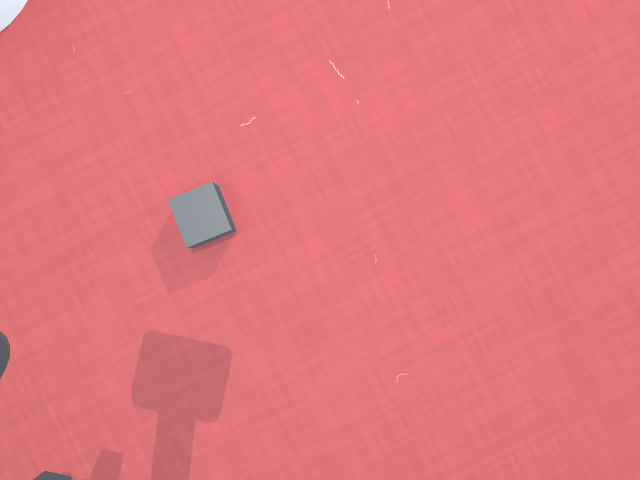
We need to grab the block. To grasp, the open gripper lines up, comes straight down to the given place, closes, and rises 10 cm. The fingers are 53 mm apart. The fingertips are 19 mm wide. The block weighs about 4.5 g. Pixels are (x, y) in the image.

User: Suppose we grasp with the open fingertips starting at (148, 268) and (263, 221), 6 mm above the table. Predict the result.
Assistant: It's held firmly, and lifts cleanly.
